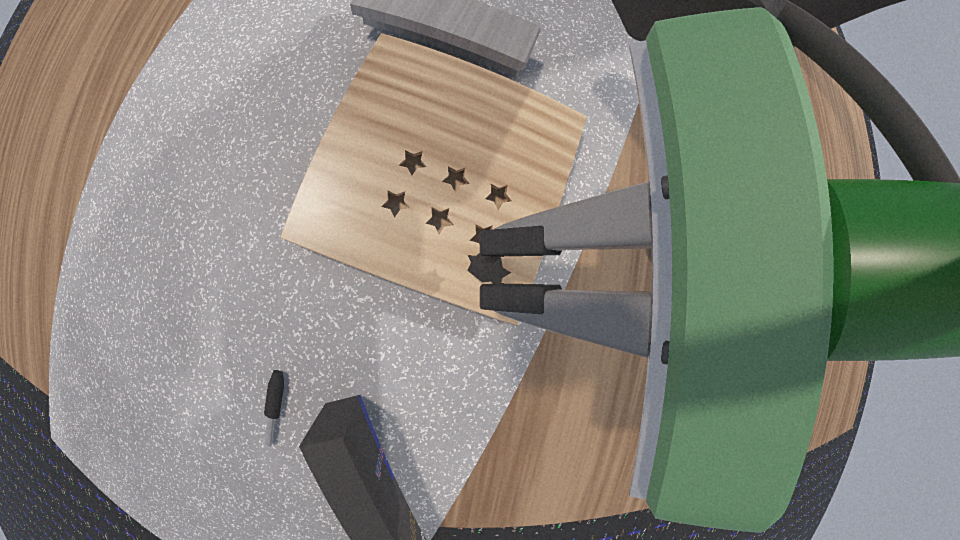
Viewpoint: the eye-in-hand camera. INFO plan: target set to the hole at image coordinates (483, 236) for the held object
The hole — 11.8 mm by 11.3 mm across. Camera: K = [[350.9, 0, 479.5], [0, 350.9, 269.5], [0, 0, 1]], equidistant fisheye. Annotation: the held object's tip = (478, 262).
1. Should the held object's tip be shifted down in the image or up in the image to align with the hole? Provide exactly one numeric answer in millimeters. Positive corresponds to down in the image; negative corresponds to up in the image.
-10.9
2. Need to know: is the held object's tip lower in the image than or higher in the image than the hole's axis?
Lower
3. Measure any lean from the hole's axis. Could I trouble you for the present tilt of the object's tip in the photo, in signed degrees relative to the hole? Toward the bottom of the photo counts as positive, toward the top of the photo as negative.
-7°
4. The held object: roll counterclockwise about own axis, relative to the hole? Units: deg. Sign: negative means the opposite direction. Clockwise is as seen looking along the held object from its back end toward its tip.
+20
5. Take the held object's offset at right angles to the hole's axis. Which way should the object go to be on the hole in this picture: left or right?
right
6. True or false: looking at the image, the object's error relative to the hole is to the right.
False
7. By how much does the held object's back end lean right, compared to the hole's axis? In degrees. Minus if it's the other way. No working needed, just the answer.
+1
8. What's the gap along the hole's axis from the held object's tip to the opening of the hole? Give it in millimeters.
Can't tell exactly from nearly end-on: about 7 to 23 mm. A look from the side would help.
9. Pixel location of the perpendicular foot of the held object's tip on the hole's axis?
(490, 233)
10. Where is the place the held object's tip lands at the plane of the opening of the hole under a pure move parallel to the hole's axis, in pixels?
(472, 263)
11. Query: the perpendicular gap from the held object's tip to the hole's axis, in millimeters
11.9 mm
